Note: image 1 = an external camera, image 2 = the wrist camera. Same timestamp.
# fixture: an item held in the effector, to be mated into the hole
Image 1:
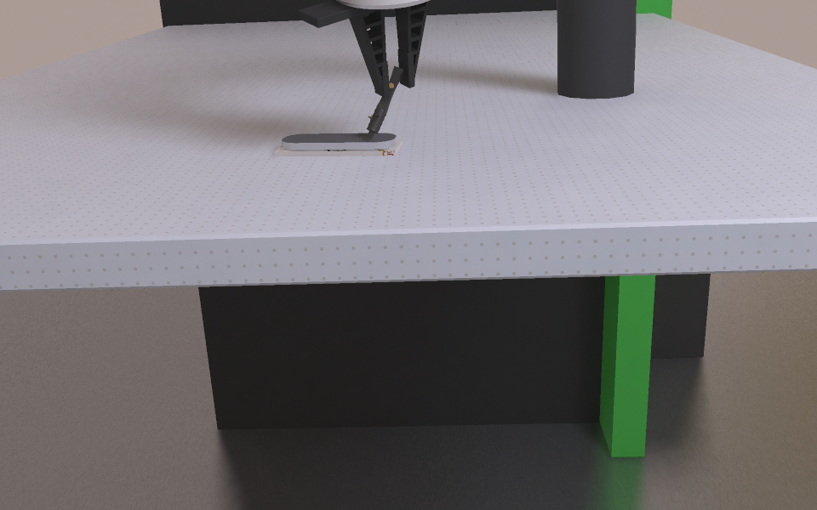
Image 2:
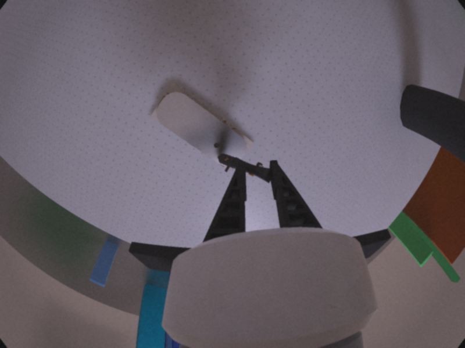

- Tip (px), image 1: (369, 138)
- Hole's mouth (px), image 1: (360, 138)
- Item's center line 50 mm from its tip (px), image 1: (396, 75)
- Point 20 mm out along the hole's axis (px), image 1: (358, 111)
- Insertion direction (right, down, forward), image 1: [0.04, 0.94, 0.34]
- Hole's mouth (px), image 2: (216, 145)
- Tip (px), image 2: (218, 157)
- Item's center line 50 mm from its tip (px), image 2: (264, 173)
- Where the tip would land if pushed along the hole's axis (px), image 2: (218, 156)
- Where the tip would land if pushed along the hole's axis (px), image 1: (369, 140)

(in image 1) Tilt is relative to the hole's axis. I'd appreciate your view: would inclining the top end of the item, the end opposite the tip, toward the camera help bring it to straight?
Yes

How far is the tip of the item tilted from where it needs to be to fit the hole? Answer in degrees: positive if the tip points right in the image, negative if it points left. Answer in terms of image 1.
-27°

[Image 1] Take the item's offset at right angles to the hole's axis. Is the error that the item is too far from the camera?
No

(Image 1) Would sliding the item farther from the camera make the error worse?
No

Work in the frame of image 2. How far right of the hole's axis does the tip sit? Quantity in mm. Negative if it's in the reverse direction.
0.3
